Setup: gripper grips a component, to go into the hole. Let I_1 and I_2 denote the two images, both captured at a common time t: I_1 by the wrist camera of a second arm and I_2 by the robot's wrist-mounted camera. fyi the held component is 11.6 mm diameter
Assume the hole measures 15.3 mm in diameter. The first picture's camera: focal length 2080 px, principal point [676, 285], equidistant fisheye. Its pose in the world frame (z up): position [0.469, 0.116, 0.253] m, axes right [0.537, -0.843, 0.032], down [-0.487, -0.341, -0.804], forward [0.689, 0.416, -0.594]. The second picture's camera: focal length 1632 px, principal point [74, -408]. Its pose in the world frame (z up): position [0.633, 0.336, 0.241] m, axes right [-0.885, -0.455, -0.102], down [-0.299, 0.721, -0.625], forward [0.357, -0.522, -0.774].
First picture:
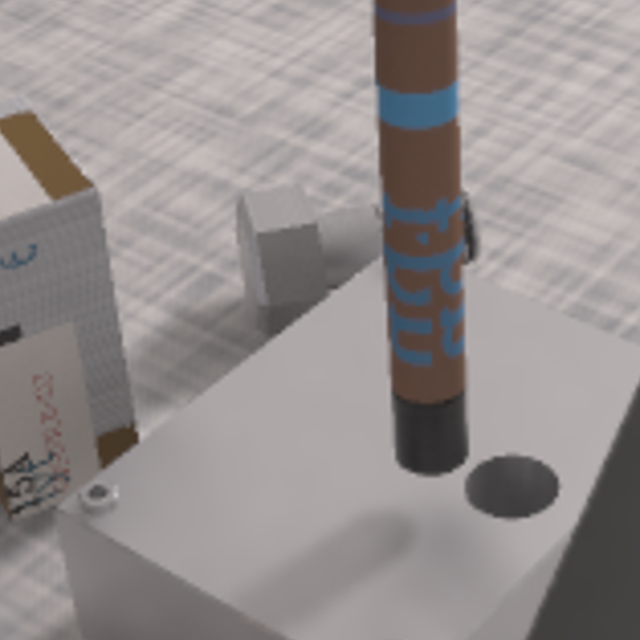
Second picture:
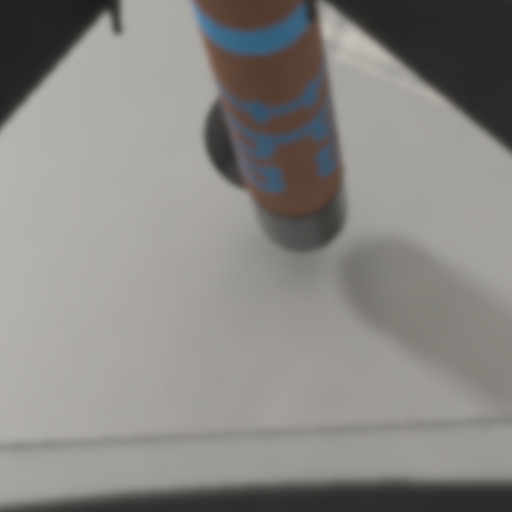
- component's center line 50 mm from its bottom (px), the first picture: [420, 177]
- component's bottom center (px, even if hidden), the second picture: [301, 205]
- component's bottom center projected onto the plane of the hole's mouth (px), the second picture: [301, 227]
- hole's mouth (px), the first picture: [511, 486]
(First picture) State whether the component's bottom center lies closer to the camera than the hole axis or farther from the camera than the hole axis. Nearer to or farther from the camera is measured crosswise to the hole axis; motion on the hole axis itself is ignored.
closer
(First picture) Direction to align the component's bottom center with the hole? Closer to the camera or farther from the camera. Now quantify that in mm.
farther, 1.6 mm
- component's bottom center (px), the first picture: [431, 458]
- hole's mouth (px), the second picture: [262, 134]
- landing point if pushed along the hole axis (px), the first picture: [434, 496]
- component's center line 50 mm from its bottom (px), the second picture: [264, 42]
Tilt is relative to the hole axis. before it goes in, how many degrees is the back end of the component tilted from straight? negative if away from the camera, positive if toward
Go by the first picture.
-5°
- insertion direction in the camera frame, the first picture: [-0.03, 0.80, 0.59]
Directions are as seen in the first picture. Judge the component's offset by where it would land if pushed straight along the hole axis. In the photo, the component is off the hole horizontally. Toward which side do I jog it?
The right side
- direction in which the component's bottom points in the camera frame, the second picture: [0.18, 0.61, 0.77]
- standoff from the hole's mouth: 8.1 mm
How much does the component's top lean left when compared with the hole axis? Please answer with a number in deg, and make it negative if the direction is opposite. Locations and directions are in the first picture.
0
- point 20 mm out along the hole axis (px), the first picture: [509, 389]
